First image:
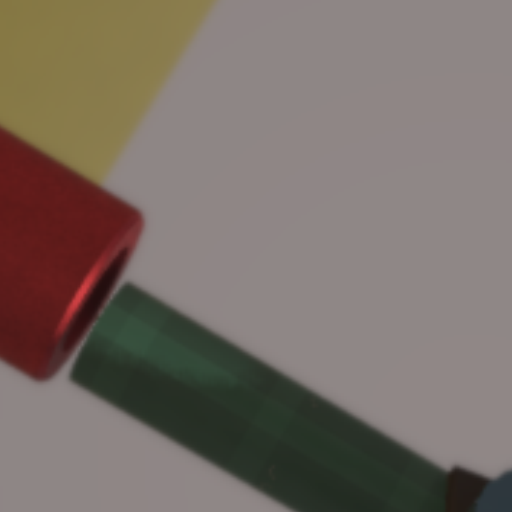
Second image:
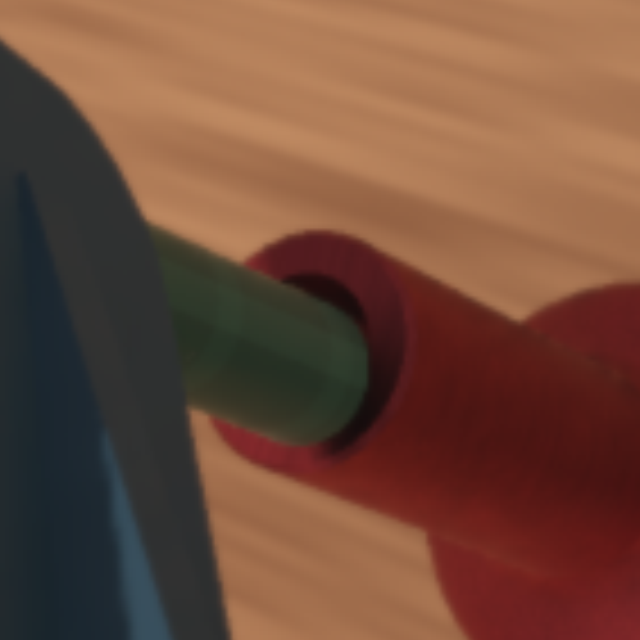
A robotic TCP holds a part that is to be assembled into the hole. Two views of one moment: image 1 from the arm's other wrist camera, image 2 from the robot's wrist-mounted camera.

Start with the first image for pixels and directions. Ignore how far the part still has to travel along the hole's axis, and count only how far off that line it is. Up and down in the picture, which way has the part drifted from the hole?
Down
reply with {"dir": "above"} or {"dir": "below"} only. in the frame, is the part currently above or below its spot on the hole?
{"dir": "below"}
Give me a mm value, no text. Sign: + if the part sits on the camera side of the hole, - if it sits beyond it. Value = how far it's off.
1
